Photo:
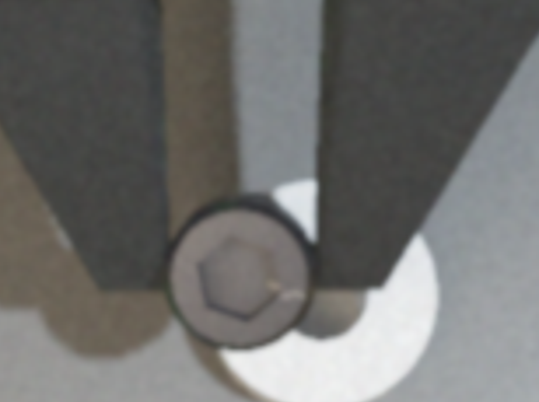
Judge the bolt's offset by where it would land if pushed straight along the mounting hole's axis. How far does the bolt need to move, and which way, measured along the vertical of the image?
4.0 mm toward the bottom
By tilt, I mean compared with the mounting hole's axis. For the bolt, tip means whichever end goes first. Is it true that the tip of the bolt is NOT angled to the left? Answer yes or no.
yes
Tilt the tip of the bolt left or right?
Left
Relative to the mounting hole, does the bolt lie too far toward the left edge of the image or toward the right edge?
It lies too far toward the left edge.
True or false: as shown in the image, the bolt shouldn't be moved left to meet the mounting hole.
True
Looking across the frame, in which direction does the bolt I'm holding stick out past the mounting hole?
To the left.
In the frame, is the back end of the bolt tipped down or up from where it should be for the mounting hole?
down
